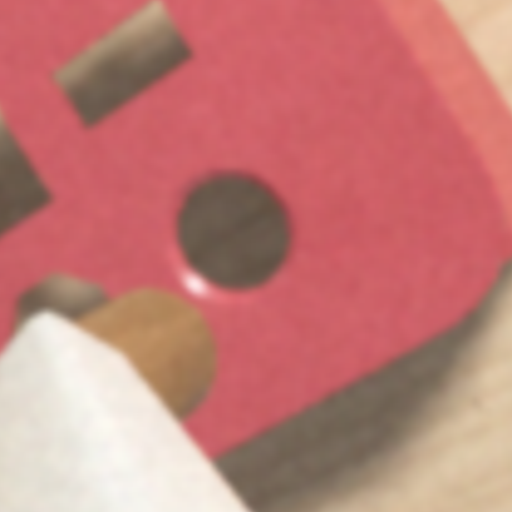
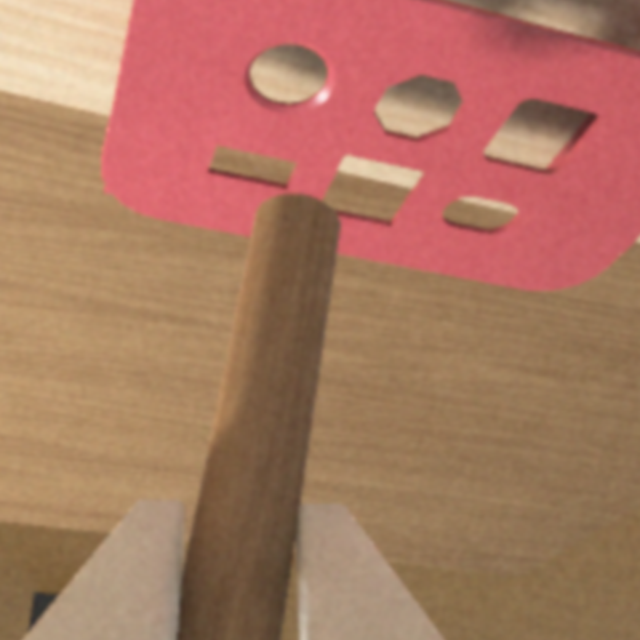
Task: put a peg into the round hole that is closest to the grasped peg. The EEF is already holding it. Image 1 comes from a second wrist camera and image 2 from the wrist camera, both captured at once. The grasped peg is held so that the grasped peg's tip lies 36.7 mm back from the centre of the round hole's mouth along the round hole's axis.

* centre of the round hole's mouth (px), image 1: (229, 236)
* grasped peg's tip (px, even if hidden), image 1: (152, 355)
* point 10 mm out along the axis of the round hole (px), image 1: (204, 255)
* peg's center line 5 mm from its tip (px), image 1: (140, 364)
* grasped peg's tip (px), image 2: (298, 217)
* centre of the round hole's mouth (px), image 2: (289, 79)
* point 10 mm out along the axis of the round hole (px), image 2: (289, 118)
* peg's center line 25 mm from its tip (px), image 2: (276, 347)
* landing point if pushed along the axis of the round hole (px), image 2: (297, 58)
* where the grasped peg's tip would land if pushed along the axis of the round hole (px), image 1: (251, 270)
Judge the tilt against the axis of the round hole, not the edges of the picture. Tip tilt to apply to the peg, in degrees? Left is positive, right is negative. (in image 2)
+8°
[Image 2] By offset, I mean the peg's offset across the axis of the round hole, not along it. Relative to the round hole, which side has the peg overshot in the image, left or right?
Right
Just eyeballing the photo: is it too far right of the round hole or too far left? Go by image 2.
It's too far right.
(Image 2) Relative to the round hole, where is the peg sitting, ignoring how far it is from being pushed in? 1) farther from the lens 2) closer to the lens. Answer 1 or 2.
2
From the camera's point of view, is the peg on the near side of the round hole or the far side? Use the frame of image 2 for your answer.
The near side.
